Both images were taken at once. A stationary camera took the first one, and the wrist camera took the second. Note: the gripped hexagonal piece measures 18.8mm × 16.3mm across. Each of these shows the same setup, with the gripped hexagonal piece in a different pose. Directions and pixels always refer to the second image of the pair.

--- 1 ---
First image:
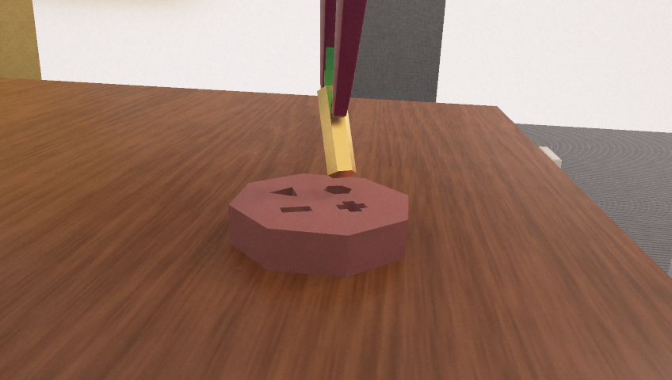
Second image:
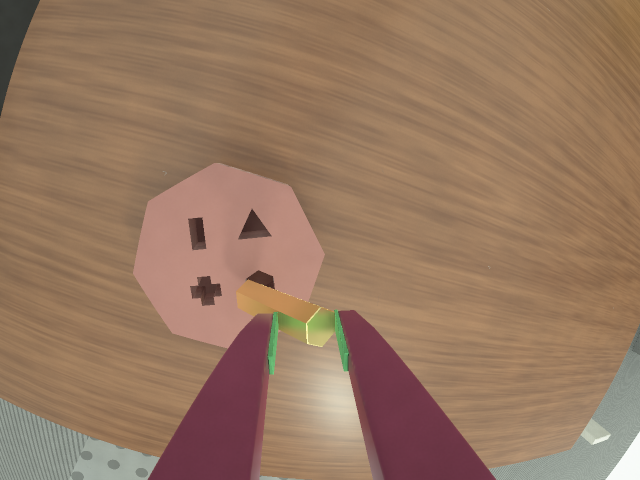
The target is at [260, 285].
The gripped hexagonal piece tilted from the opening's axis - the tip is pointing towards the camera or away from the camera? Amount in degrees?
5° away
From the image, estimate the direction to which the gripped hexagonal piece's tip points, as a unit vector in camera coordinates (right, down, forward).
[-0.68, -0.11, 0.73]
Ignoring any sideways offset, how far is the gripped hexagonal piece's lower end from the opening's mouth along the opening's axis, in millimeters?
12.0 mm

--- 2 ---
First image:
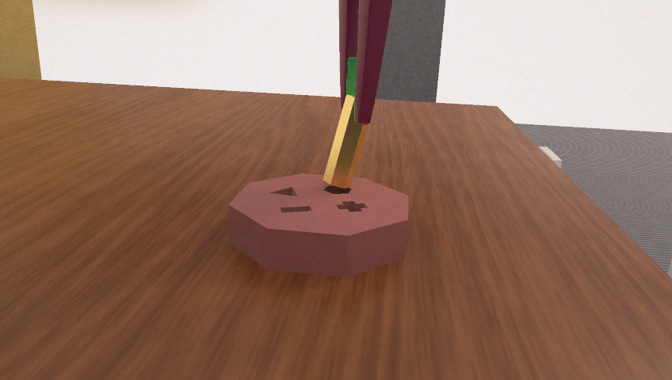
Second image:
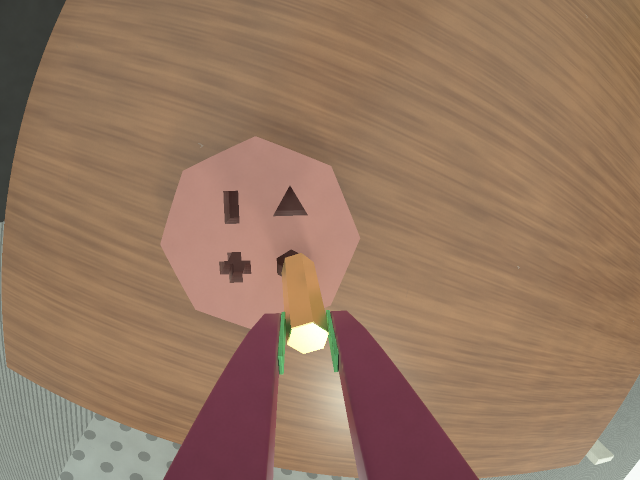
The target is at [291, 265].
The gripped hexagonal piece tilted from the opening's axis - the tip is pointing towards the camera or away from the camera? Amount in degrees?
14° towards
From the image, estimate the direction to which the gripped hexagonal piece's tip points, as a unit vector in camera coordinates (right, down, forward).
[-0.13, -0.45, 0.88]
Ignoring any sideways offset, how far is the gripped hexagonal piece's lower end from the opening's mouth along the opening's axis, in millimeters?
2.9 mm

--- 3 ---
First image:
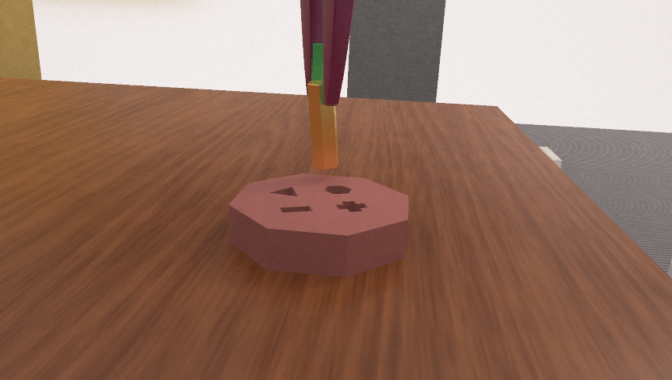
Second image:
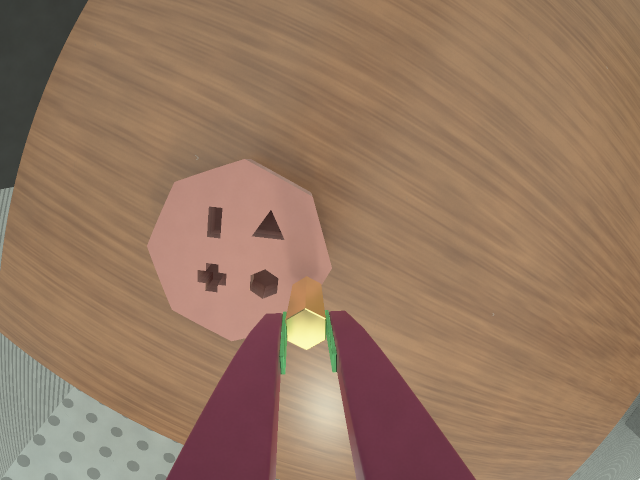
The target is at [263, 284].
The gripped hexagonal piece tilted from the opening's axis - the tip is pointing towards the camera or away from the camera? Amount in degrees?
6° away
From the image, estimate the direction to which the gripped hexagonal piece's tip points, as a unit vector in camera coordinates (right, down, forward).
[-0.03, -0.12, 0.99]
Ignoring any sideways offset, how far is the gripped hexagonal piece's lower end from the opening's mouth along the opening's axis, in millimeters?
9.1 mm

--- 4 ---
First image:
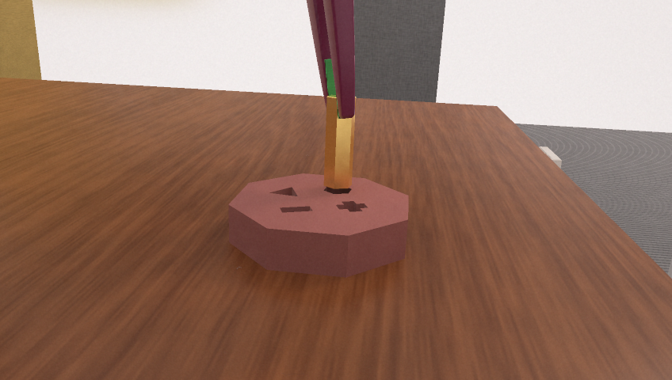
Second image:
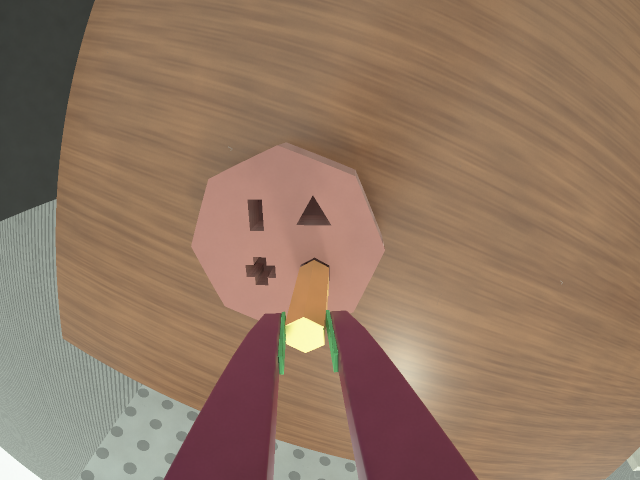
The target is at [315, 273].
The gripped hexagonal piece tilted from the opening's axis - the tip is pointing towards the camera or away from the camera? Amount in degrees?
0°
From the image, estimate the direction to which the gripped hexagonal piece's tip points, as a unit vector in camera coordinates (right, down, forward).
[0.06, -0.35, 0.94]
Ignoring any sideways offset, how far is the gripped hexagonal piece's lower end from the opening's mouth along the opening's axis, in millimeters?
2.8 mm
